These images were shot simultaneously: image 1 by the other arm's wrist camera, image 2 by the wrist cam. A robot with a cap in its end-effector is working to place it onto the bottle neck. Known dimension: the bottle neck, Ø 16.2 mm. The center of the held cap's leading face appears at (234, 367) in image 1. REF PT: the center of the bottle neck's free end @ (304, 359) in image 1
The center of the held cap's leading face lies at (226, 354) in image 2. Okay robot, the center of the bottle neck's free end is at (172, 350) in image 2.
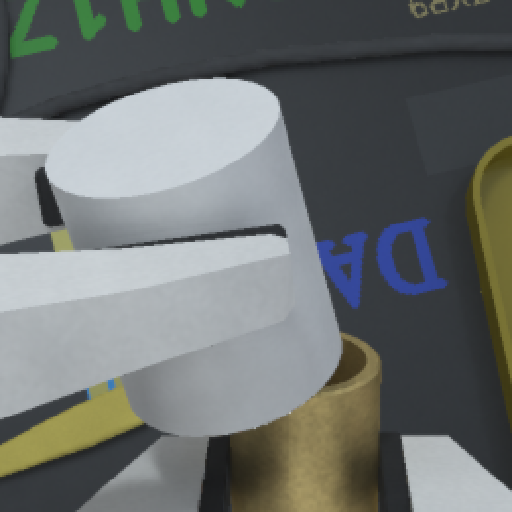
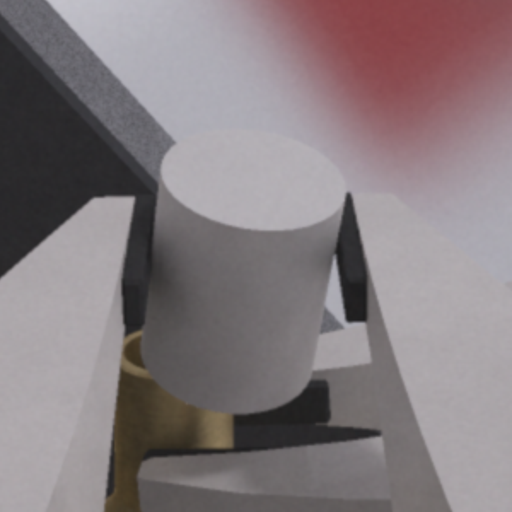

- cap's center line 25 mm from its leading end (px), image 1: (167, 152)
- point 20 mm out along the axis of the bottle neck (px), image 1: (304, 181)
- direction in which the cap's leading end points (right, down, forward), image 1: [0.23, 0.84, 0.50]
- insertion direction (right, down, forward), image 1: [0.00, 0.93, 0.37]
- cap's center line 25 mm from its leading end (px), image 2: (251, 189)
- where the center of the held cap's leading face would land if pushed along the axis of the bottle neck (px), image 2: (227, 376)
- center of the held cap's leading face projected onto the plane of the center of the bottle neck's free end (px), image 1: (235, 394)

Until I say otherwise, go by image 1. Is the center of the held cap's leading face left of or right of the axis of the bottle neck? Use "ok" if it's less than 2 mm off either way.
left

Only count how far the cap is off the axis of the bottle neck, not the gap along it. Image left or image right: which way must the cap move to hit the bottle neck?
Image right

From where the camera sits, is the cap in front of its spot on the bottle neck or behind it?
in front

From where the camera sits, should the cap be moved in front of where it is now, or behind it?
behind

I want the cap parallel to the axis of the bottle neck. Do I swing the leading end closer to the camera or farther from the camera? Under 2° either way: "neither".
closer

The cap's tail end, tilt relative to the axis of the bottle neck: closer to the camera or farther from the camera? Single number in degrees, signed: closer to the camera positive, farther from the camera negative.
+8.5

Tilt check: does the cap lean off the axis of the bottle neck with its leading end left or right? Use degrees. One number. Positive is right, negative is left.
+13.2

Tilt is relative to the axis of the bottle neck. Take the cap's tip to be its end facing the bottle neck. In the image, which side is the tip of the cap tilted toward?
Right

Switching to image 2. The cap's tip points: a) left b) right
a

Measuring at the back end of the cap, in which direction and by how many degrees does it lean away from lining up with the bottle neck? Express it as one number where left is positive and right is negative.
-6.8°
